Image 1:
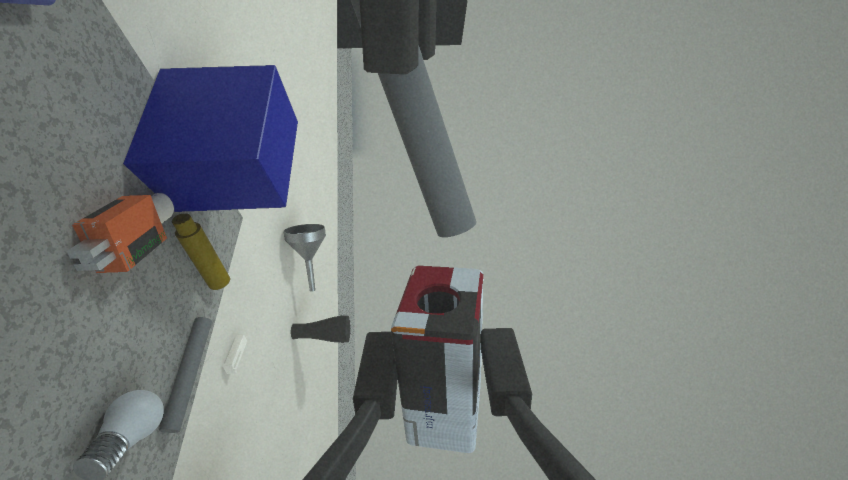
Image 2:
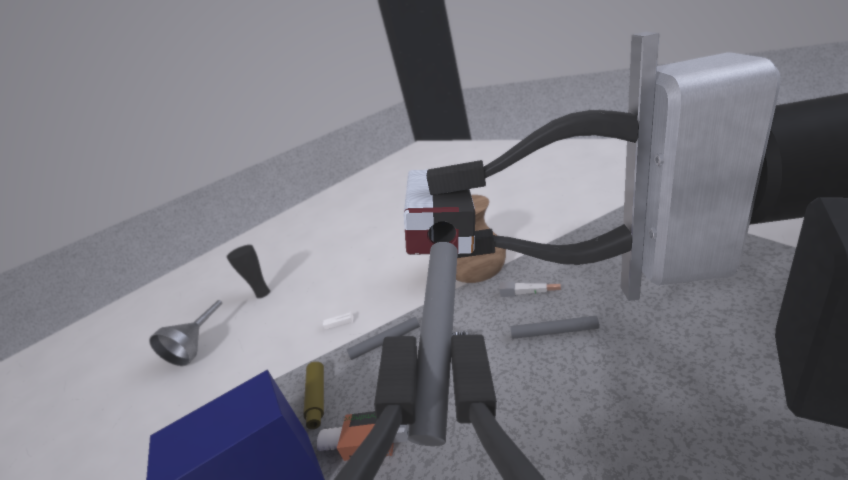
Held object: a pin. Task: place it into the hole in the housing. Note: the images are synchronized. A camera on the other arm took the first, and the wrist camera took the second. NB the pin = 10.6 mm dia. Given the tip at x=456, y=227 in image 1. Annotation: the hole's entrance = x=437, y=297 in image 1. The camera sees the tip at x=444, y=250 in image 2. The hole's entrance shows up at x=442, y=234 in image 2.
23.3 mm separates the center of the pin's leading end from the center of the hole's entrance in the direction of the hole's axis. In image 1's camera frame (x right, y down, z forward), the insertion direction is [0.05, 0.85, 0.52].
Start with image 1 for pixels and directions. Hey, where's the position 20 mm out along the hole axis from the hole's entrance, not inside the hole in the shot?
x=434, y=238
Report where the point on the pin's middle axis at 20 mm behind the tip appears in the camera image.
x=430, y=153
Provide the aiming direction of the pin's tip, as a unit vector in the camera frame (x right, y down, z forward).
[0.34, 0.88, 0.34]
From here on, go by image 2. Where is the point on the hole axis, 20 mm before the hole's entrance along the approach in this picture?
x=444, y=258
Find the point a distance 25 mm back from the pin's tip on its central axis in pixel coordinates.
x=438, y=305
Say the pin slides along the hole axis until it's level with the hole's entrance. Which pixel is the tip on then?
x=441, y=223
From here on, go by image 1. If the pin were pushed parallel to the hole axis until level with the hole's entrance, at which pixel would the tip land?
x=458, y=298
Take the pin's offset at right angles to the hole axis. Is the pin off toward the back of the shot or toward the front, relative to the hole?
Toward the front
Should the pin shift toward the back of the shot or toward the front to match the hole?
Toward the back
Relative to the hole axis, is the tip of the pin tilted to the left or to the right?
Right
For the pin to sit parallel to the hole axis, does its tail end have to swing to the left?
No
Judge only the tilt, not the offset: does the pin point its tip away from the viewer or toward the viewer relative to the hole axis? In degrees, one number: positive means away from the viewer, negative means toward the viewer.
-10
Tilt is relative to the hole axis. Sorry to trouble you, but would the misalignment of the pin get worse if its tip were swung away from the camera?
No
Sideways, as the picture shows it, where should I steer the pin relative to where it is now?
Further left
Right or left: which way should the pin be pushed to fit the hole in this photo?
It should be pushed to the left.
